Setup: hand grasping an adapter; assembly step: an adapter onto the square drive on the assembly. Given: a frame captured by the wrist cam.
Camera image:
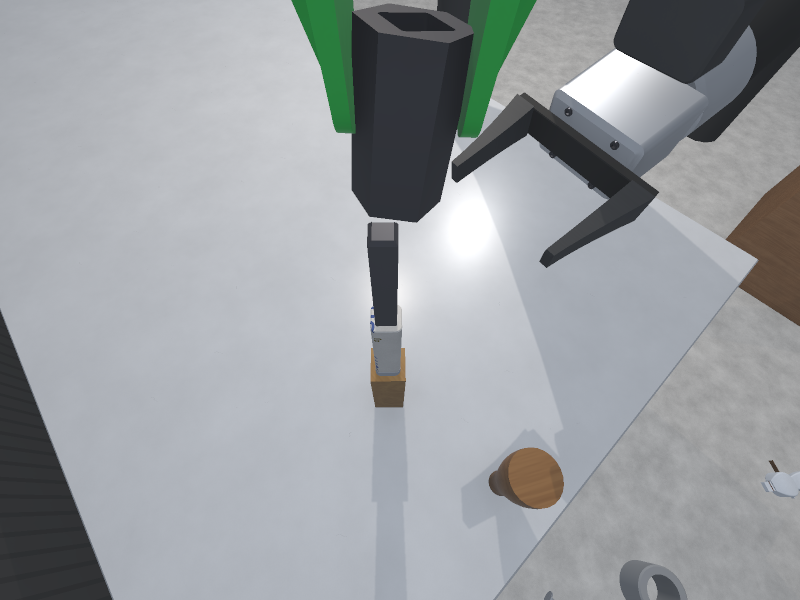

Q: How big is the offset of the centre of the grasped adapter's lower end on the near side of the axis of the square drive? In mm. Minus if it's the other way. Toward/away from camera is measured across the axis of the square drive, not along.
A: 13

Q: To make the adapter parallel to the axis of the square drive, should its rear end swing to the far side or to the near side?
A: near side

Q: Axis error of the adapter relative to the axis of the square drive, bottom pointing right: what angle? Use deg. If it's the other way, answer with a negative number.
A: -6

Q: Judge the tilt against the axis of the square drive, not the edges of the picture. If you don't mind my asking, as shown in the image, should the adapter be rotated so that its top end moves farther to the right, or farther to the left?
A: Its top end should move 6° farther to the left.

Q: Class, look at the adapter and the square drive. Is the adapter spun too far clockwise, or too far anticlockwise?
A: anticlockwise

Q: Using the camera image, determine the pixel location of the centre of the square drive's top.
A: [382, 231]

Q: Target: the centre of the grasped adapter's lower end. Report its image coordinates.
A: [395, 196]

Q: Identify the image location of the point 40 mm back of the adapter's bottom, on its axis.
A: [413, 42]

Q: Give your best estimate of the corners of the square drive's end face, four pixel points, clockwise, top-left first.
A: [370, 221], [395, 221], [395, 241], [369, 241]

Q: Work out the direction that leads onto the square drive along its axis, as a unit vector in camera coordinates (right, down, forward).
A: [-0.02, 0.49, 0.87]

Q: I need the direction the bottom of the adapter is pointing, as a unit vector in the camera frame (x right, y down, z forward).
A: [-0.11, 0.63, 0.77]

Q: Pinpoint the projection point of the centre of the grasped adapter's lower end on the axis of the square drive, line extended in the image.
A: [380, 167]

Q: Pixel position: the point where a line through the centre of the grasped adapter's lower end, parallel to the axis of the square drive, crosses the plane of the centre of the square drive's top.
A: [395, 257]
